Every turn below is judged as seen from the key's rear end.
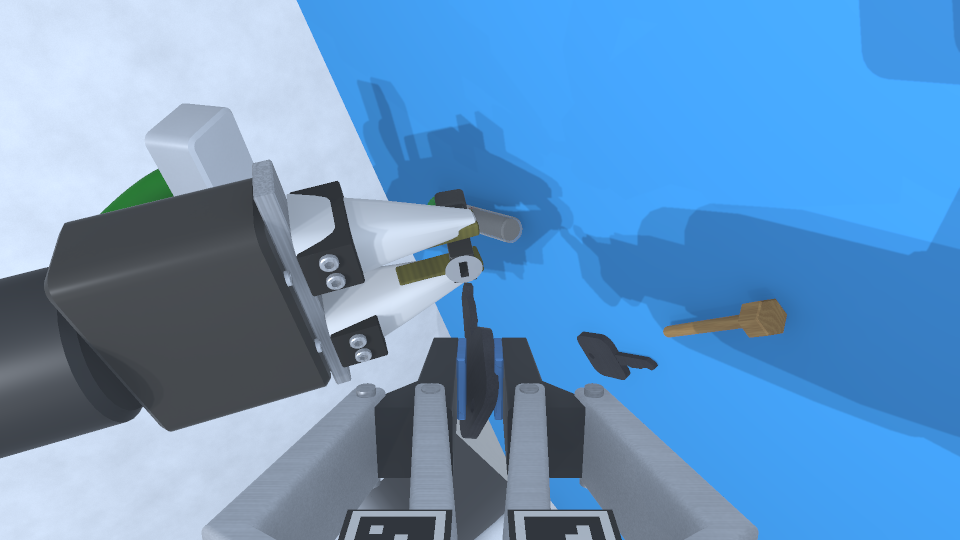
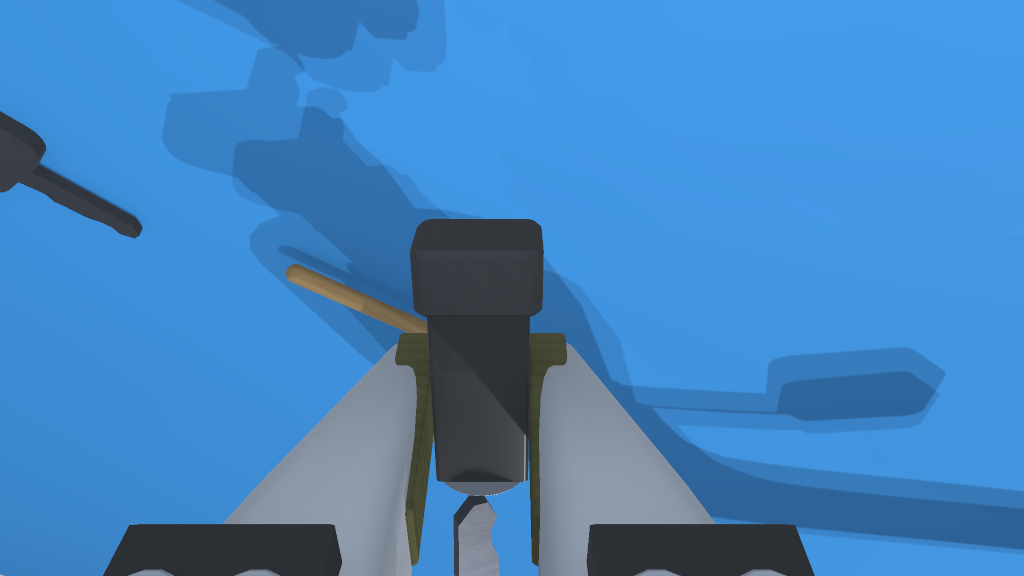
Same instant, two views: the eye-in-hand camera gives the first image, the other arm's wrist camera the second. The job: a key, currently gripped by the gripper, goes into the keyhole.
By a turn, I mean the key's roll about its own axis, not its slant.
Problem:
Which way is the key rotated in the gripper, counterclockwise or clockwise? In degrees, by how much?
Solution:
17° clockwise
